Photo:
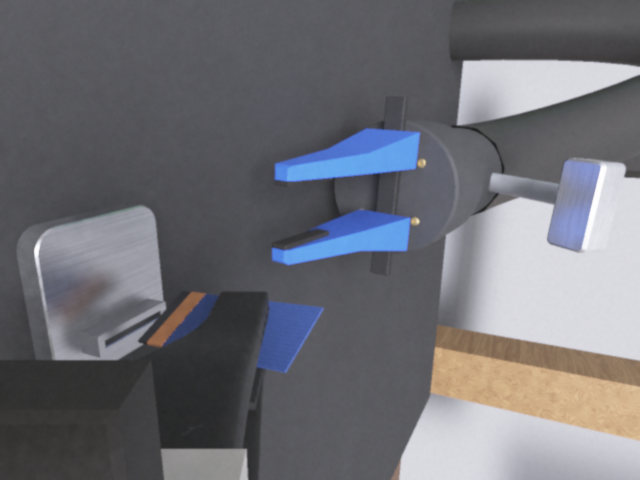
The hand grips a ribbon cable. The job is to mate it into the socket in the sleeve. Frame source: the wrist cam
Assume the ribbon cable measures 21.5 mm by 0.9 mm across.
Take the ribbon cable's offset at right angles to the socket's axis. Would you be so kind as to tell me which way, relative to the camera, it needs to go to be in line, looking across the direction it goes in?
Toward the camera
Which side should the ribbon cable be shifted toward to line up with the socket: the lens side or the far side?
the lens side
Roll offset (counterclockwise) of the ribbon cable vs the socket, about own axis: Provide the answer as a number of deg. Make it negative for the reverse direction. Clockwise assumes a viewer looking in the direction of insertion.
+23
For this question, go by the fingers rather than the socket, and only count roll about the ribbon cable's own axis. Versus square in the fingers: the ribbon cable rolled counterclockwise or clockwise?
Counterclockwise
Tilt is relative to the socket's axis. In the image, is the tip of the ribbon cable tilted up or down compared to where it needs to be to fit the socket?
down
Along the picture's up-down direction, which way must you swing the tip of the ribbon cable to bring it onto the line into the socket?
Upward
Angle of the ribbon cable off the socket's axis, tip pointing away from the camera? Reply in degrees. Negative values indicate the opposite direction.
+9
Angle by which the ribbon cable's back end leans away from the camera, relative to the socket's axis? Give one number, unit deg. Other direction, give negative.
-9
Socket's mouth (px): (135, 327)
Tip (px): (161, 315)
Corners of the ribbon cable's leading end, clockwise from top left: (182, 290), (183, 292), (139, 342), (137, 340)
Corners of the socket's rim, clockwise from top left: (105, 341), (160, 310), (161, 316), (106, 347)
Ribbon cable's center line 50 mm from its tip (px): (297, 336)
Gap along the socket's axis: 5.8 mm
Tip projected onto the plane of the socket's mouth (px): (147, 312)
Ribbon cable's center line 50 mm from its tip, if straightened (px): (309, 347)
